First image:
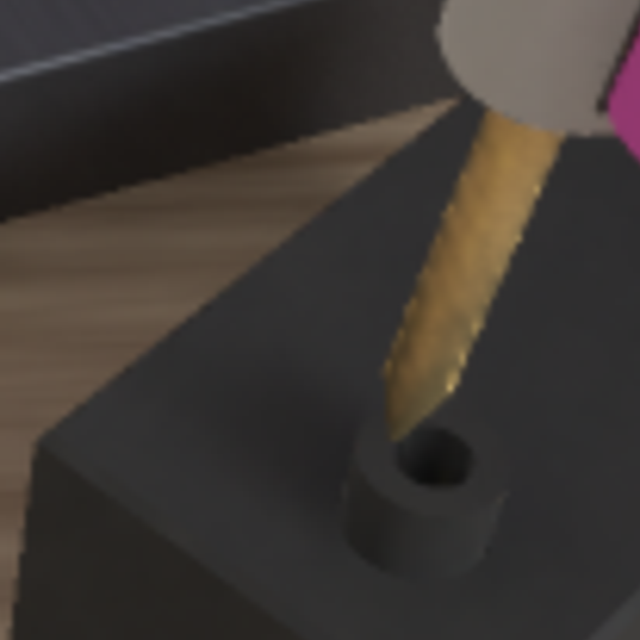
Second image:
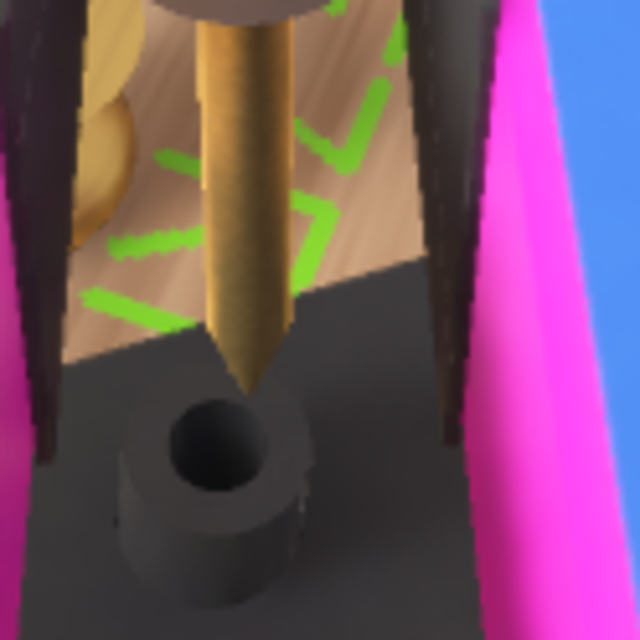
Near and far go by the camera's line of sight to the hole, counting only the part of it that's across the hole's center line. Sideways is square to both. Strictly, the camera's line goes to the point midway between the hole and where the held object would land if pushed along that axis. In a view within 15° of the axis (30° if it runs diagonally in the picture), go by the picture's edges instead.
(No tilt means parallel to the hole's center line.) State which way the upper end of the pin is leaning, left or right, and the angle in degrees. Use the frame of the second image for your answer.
Left, 4 degrees

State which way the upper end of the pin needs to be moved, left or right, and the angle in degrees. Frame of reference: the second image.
Right, 4 degrees

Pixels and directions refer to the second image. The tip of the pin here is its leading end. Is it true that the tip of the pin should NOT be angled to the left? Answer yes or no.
no

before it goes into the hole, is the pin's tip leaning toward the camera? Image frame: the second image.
no

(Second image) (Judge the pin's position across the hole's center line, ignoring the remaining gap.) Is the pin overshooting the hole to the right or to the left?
right

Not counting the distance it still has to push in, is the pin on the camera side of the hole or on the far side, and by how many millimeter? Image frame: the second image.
On the far side, 2.6 mm.

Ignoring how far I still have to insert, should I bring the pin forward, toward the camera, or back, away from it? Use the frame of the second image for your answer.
I should bring it forward.
